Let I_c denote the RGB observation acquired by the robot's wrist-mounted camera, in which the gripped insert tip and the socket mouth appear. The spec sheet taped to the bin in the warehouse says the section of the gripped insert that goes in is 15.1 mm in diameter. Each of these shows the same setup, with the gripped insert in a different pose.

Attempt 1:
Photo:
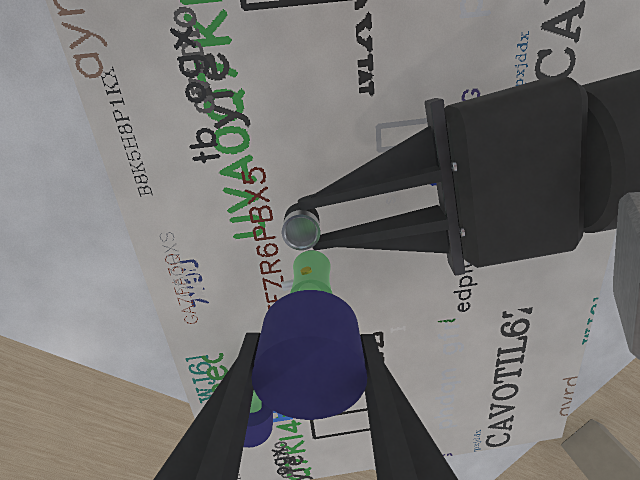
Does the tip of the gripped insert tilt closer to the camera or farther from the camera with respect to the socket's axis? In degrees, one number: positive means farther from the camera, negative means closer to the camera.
-2
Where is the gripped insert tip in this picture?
(311, 261)

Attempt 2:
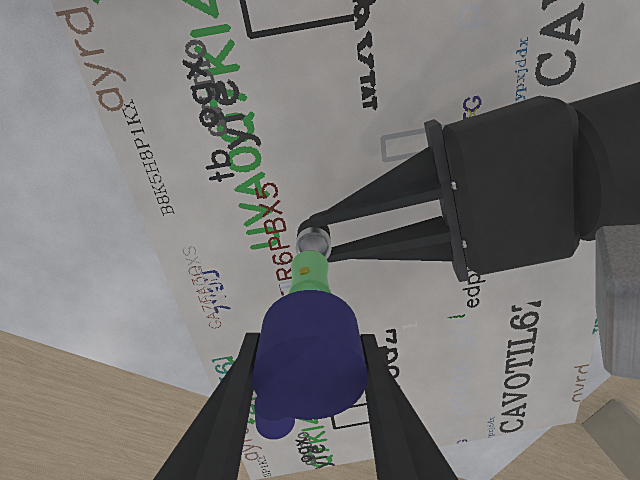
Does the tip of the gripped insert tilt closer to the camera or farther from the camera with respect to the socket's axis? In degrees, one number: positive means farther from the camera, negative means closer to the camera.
0
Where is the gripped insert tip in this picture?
(309, 261)

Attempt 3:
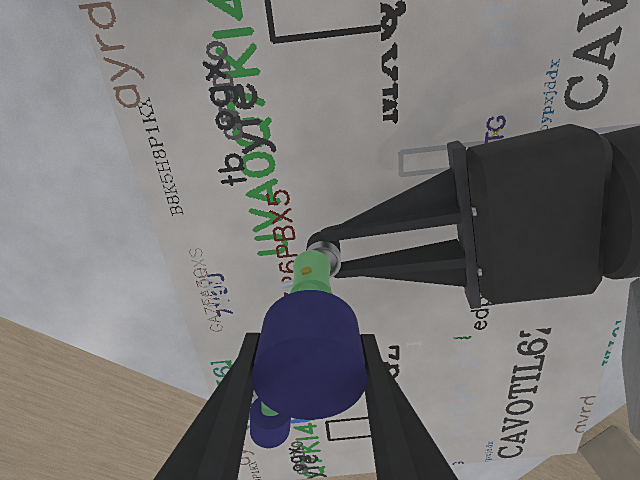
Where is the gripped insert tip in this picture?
(311, 261)

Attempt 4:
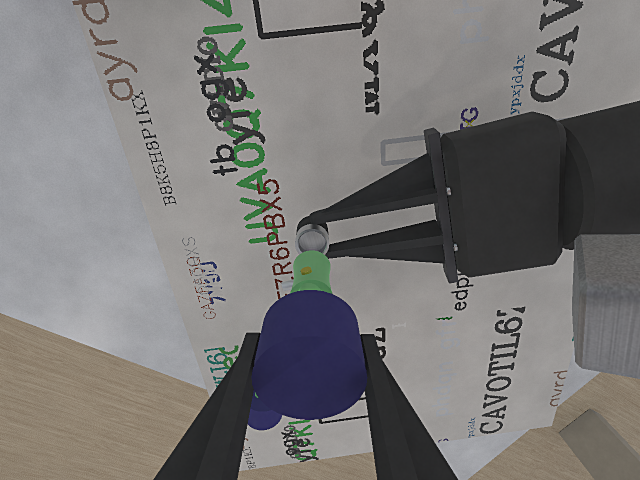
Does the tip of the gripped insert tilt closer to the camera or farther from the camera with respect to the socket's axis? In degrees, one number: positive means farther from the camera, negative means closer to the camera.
0
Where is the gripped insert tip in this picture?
(311, 261)

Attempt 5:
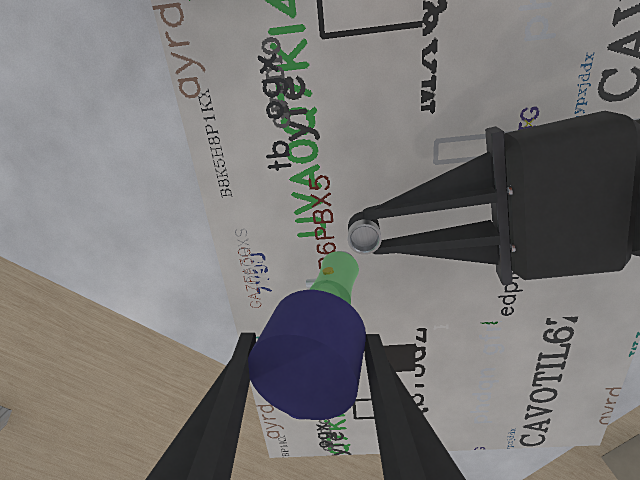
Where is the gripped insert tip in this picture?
(342, 262)
